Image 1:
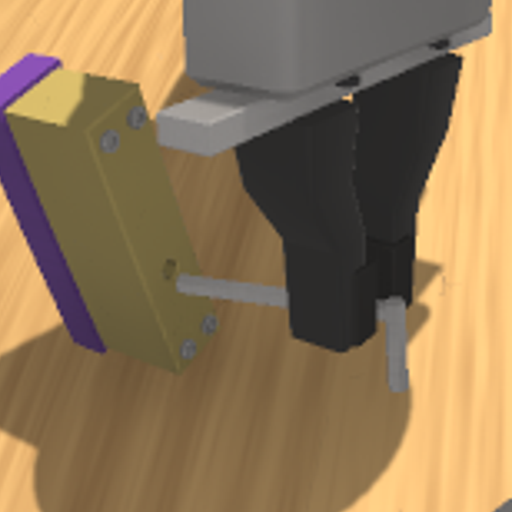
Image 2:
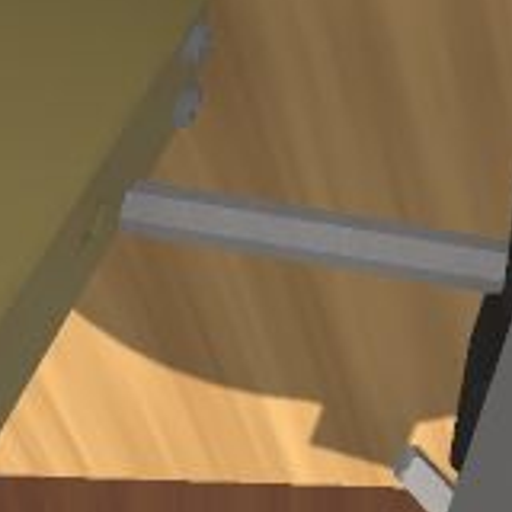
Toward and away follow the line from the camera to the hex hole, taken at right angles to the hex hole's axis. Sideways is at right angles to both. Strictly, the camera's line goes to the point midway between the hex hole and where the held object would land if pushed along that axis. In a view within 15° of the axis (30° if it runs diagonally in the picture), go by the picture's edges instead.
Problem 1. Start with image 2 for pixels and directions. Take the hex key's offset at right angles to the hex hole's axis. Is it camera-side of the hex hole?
No.

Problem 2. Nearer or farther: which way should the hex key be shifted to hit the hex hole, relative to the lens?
Nearer

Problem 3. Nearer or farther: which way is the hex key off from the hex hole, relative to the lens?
Farther

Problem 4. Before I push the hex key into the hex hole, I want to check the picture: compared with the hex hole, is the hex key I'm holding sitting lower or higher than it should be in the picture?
higher

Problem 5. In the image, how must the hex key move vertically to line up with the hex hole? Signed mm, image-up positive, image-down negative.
-2.8 mm

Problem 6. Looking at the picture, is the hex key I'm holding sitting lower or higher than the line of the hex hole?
higher

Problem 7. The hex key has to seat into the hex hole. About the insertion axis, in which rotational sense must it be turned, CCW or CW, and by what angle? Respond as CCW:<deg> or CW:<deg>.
CCW:18

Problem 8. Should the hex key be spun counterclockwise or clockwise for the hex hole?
Counterclockwise

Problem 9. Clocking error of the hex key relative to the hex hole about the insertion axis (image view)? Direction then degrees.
CW 18 deg

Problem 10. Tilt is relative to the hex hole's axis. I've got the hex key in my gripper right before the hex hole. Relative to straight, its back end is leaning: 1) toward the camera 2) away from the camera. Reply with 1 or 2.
1

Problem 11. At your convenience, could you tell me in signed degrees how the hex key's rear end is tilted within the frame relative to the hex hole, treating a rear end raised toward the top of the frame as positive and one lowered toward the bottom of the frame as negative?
+7°

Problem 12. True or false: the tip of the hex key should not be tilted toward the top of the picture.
False

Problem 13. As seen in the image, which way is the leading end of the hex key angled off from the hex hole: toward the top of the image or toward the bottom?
bottom
